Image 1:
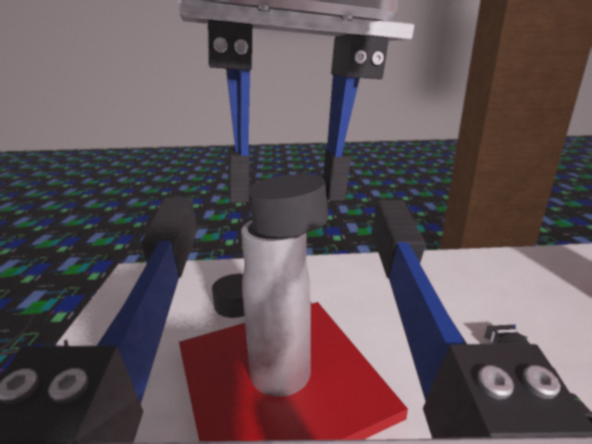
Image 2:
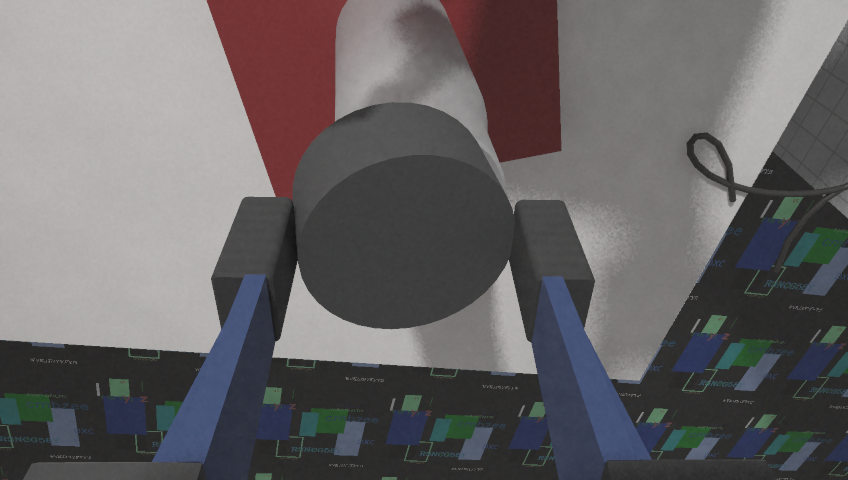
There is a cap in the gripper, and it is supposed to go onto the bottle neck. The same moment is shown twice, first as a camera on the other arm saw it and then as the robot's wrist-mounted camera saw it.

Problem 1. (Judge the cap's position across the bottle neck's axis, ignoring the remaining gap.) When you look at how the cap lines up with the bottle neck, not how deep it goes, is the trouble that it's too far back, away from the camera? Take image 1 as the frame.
No
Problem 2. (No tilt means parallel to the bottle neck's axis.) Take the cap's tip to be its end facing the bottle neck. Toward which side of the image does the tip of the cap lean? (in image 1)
Right
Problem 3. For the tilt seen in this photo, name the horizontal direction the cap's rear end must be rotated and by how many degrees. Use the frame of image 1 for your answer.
Right, 6°
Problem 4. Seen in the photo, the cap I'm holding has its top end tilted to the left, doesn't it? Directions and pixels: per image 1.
Yes
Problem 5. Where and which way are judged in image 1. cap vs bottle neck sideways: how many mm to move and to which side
9.2 mm, left
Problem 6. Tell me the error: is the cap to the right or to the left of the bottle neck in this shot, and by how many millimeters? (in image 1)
To the right, 9.2 millimeters
